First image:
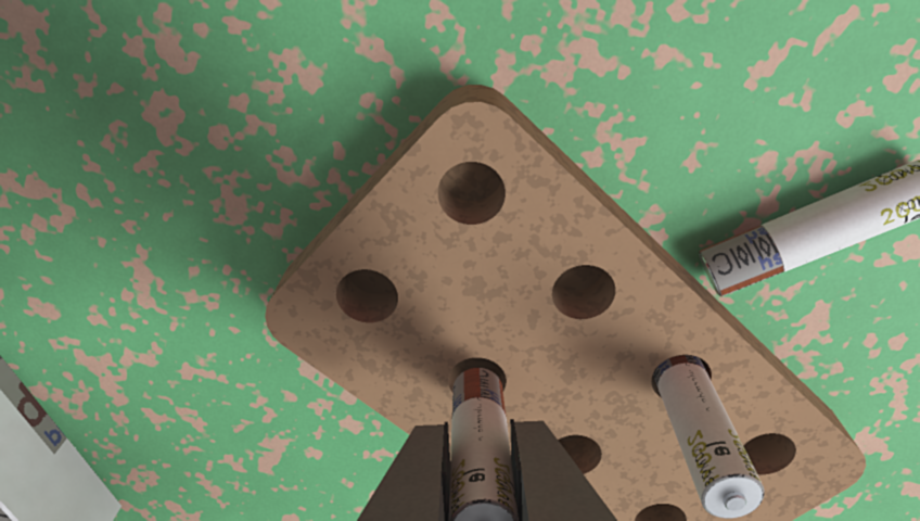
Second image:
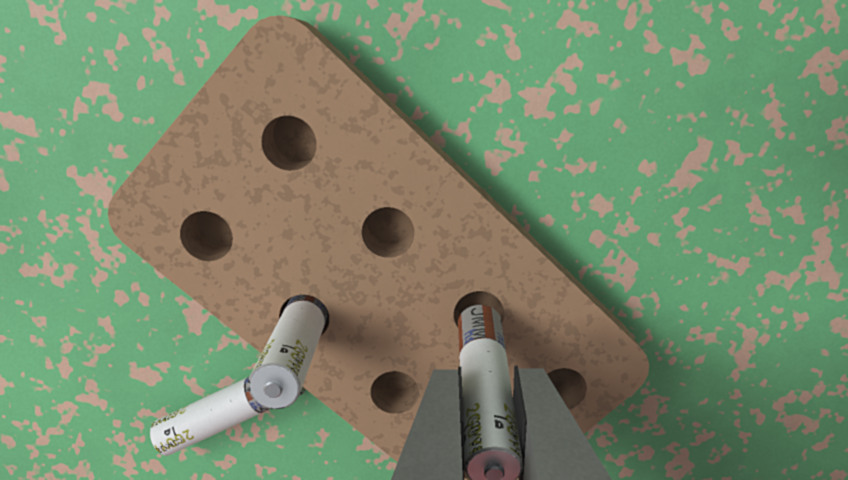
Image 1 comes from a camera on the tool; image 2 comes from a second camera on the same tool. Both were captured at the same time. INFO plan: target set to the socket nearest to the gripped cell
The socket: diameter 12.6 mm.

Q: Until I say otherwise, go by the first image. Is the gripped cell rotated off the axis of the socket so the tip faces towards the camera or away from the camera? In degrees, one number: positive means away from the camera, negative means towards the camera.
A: 11
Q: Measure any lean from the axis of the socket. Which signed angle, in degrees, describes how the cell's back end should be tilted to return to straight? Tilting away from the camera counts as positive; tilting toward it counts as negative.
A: +11°
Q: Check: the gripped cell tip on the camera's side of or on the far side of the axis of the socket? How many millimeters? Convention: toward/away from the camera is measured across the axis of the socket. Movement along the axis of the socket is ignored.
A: camera's side, 0.4 mm
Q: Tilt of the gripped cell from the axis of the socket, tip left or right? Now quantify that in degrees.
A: left, 1 degree
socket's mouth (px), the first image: (477, 381)
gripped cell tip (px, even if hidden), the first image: (477, 389)
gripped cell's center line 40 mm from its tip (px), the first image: (483, 513)
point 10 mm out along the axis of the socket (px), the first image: (477, 412)
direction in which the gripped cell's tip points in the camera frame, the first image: [0.01, -0.28, 0.96]
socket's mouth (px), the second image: (478, 314)
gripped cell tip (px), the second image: (479, 321)
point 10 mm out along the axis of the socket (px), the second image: (482, 332)
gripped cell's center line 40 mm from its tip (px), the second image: (492, 451)
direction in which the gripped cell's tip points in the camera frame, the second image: [0.03, -0.48, 0.88]
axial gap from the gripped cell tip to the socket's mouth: 3.3 mm
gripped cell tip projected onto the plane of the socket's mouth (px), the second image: (478, 316)
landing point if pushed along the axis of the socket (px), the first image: (477, 379)
